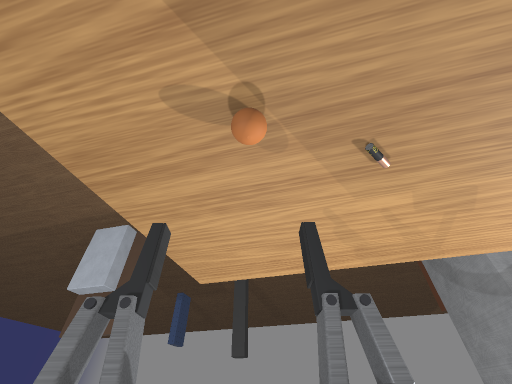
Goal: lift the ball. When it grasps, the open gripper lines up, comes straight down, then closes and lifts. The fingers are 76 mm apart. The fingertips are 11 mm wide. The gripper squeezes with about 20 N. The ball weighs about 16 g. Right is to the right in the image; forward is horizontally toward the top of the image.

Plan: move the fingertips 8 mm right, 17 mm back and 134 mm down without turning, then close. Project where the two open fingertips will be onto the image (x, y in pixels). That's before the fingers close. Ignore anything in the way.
(212, 123) and (287, 123)

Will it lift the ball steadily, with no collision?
Yes

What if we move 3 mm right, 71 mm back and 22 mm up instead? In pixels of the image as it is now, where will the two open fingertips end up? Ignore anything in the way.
(193, 304) and (294, 303)

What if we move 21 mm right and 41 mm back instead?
(215, 259) and (321, 258)

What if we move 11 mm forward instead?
(162, 217) and (302, 216)

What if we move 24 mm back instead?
(179, 247) and (294, 246)
